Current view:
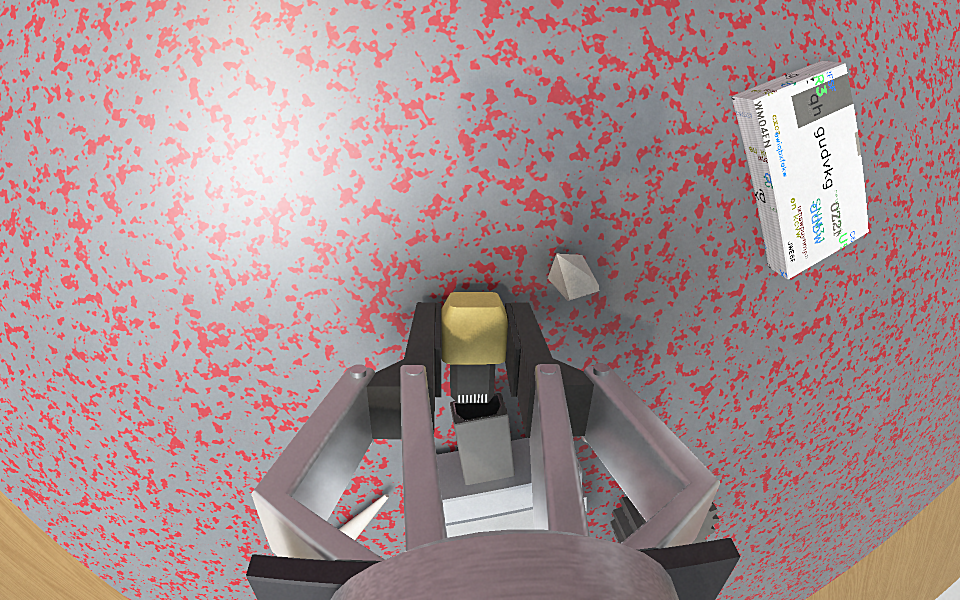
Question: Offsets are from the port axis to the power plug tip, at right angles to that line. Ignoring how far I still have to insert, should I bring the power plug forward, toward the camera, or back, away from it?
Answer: I should bring it forward.
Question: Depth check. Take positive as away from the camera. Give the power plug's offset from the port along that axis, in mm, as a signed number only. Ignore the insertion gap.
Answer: +2.3
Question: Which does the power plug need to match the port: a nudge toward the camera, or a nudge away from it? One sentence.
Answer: It needs a nudge toward the camera.
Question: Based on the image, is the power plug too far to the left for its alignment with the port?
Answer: Yes
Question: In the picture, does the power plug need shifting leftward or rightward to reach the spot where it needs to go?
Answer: It needs shifting rightward.
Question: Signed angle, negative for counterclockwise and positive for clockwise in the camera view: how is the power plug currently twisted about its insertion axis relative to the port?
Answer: 6°
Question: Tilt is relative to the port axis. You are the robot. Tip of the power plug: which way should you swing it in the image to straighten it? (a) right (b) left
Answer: a
